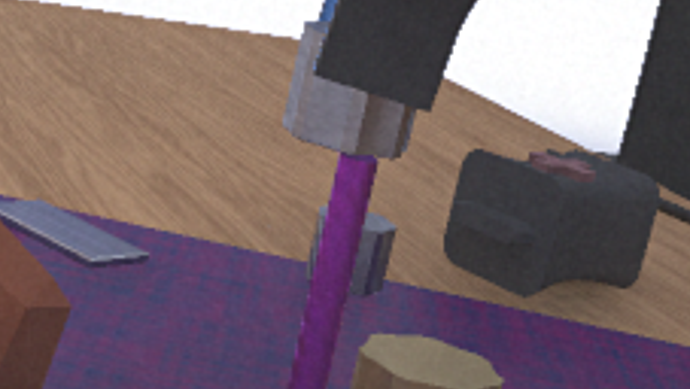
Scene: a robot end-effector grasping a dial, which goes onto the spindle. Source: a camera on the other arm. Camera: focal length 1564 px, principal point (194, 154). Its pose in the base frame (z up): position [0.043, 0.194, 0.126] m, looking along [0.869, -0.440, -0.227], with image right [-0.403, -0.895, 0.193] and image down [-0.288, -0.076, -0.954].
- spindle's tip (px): (359, 156)
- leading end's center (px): (344, 140)
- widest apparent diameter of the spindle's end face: 40 px
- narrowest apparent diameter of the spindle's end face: 8 px
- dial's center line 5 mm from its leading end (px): (350, 114)
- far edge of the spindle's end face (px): (360, 152)
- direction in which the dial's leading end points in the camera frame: [-0.19, 0.95, 0.23]
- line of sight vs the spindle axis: 78 degrees
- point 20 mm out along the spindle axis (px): (382, 53)
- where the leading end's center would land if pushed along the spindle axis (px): (341, 152)
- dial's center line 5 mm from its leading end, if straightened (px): (350, 114)
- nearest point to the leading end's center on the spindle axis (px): (362, 144)
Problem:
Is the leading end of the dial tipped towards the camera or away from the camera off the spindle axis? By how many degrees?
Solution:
0 degrees
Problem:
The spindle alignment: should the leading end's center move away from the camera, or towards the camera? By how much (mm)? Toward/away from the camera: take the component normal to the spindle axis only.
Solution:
Hard to tell from this view: somewhere between 9.0 mm towards and 3.0 mm away. A closer look or another angle would help.
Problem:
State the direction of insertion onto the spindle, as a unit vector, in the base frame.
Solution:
[0.00, 0.00, -1.00]
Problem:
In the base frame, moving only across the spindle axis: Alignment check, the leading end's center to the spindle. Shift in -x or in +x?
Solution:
-x
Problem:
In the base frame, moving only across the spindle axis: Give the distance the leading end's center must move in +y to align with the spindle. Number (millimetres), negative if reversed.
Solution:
-2.5
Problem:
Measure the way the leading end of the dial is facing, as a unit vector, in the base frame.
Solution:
[0.00, 0.00, -1.00]
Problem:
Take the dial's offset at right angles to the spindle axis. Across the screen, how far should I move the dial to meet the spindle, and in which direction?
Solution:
3.4 mm to the right
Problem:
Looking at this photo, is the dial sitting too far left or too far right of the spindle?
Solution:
It's sitting too far left.
